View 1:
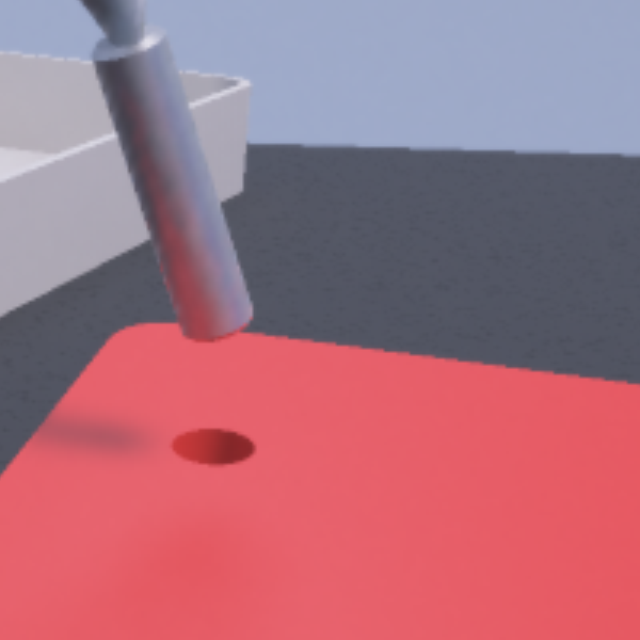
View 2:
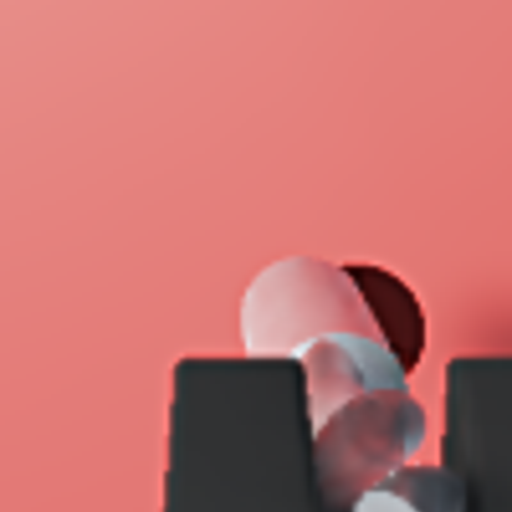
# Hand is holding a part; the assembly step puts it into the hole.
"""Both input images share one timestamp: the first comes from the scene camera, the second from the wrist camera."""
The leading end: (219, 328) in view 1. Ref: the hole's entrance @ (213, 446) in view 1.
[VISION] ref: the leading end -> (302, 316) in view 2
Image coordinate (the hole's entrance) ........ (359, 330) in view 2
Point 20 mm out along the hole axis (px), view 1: (220, 278)
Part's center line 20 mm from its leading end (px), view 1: (165, 159)
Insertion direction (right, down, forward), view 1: [0.00, 0.91, 0.42]
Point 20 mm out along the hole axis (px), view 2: (284, 379)
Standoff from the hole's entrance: 15.7 mm
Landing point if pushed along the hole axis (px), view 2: (360, 280)
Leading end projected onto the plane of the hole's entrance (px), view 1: (214, 460)
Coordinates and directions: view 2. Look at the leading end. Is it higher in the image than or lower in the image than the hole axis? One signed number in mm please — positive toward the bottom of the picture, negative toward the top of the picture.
-3.4
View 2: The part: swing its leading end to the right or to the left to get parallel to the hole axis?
Right
